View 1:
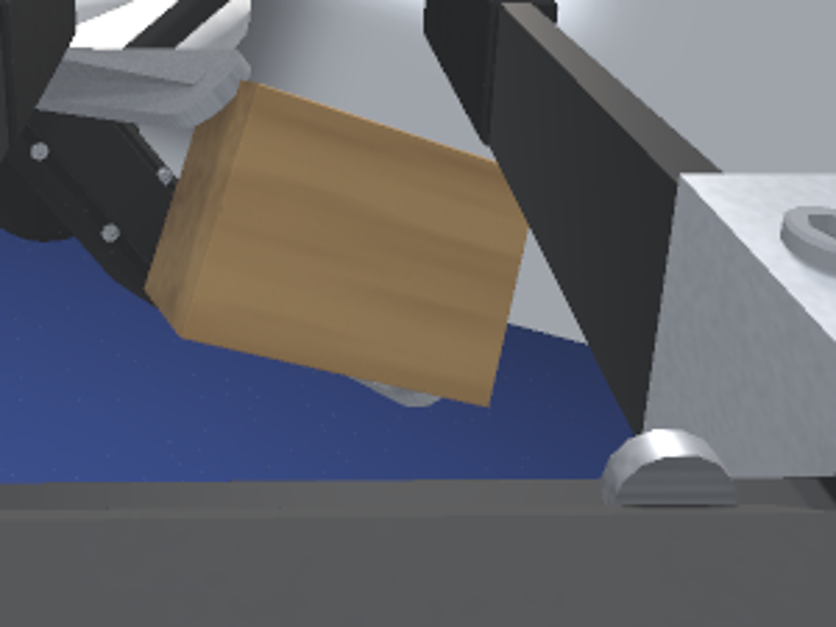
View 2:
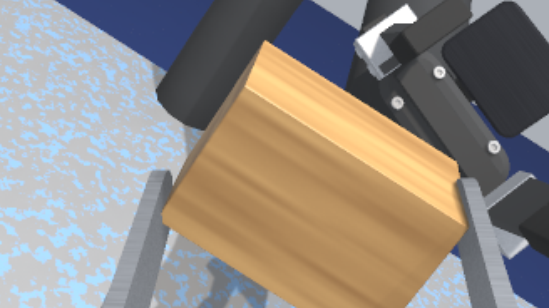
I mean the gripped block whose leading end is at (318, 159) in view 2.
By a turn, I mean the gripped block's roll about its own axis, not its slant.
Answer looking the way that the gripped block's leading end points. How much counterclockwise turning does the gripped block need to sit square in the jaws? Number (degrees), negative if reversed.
31.3
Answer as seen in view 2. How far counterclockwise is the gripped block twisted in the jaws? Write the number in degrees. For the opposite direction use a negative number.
-31.3
